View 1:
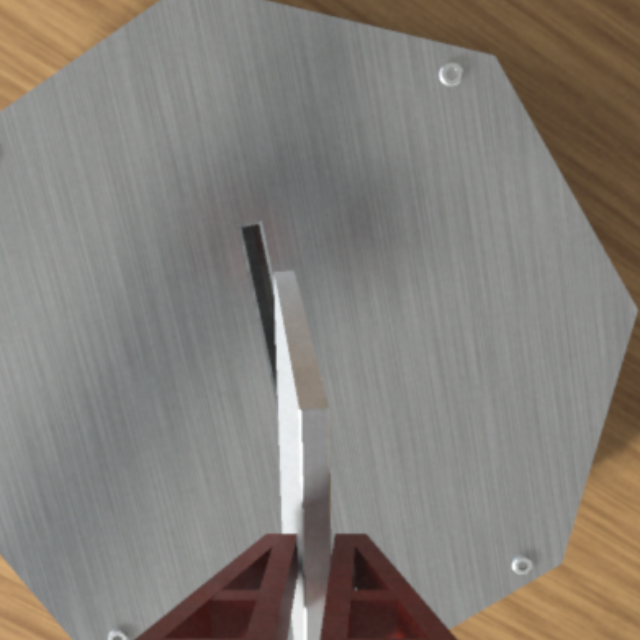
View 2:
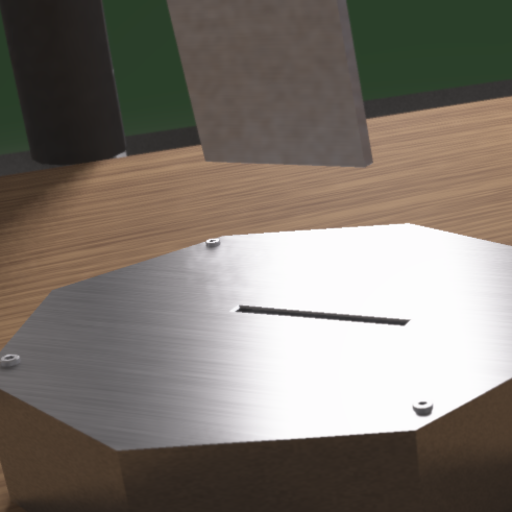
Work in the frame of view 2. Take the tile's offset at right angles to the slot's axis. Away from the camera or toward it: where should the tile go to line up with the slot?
Away from it
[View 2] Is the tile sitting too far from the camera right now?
No
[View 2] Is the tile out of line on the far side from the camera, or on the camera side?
On the camera side, 1.9 mm.
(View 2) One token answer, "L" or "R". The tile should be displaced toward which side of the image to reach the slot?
R
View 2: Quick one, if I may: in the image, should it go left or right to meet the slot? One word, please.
right
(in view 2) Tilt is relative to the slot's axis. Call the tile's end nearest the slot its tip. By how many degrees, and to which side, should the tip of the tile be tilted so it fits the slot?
4.6° to the left
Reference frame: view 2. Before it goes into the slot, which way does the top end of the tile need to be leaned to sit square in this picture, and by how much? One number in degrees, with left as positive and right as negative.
-4.6°
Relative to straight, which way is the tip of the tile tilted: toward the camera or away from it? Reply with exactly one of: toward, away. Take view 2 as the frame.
away
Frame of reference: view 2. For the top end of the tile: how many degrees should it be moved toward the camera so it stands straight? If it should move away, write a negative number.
-1.8°
